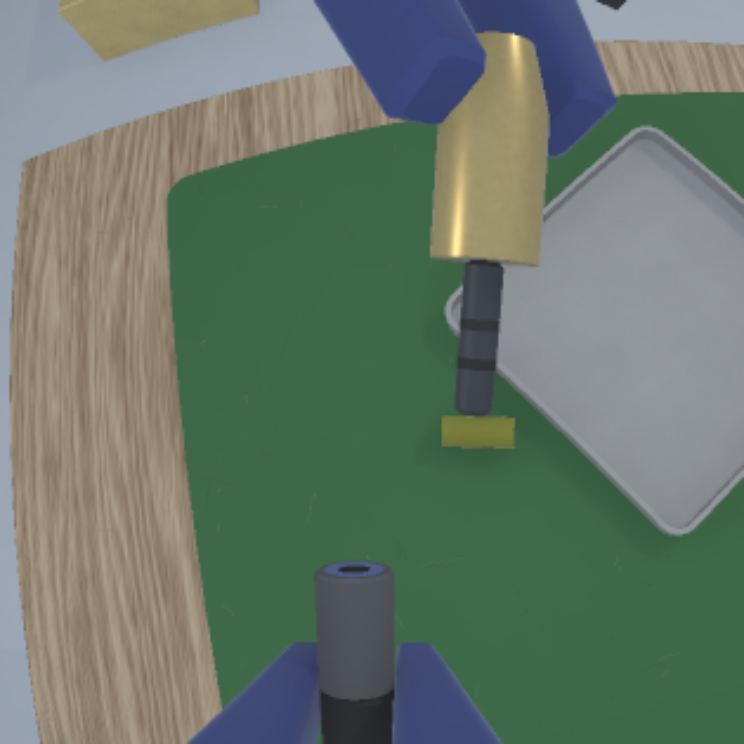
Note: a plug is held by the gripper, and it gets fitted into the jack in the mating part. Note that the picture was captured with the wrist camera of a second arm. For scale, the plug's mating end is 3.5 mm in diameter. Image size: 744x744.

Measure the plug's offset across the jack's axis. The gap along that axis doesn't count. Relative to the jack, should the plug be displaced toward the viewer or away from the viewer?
Away from the viewer
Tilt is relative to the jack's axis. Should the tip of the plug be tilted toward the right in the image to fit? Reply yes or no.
yes
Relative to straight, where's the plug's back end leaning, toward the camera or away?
It's leaning toward the camera.
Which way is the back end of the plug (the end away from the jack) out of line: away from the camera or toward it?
Toward it
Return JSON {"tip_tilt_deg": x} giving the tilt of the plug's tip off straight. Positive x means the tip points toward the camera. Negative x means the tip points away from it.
{"tip_tilt_deg": -8}
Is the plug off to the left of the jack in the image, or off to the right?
It's off to the right.
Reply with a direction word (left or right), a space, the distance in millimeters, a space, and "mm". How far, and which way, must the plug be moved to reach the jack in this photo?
left 12.3 mm
